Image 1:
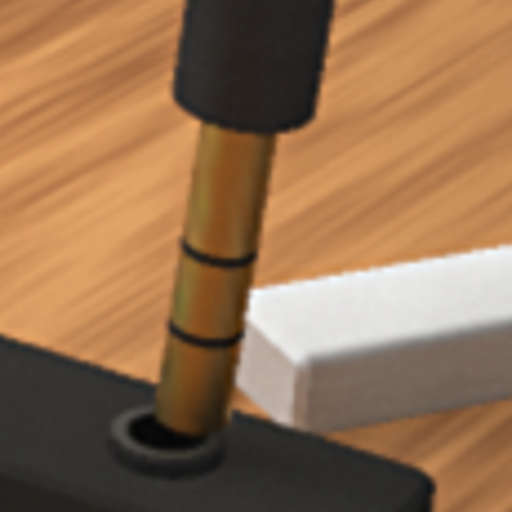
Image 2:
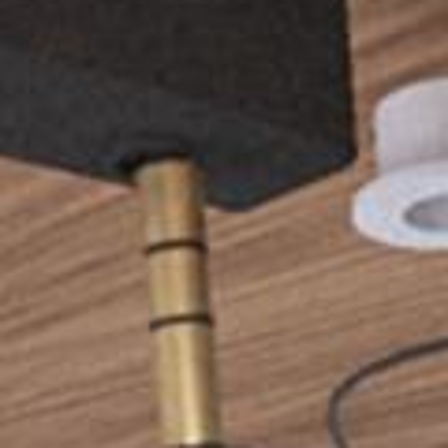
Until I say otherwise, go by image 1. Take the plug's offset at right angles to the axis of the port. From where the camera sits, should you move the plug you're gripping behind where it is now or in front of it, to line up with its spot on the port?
In front

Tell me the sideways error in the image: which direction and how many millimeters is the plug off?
Right, 2 mm

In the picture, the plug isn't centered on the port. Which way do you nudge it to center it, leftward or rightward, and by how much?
Leftward, 2 mm

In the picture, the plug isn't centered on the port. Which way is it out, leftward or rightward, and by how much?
Rightward, 2 mm

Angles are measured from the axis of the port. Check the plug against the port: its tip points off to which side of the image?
Left
